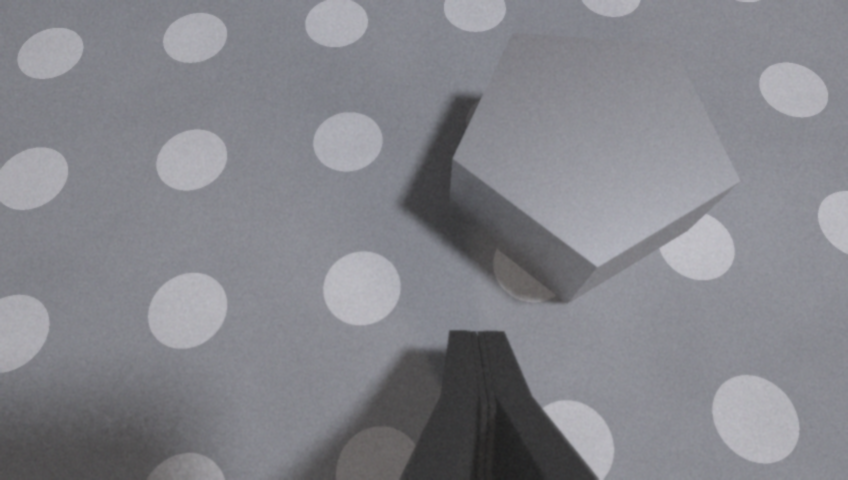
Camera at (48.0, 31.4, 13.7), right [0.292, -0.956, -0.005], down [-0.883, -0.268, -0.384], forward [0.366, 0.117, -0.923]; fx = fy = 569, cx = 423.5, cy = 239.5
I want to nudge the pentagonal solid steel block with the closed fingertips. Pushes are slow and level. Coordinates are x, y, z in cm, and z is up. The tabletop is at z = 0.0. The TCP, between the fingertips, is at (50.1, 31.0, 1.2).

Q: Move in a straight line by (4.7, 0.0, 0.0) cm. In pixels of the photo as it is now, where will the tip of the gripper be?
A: (522, 194)

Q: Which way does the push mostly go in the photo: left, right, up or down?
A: up

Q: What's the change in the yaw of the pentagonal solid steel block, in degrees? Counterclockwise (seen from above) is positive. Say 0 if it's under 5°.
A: -16

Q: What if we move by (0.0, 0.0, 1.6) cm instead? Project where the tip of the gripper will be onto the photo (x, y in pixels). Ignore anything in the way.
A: (481, 364)

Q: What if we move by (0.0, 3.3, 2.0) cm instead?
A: (315, 309)

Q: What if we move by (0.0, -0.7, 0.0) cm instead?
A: (506, 389)
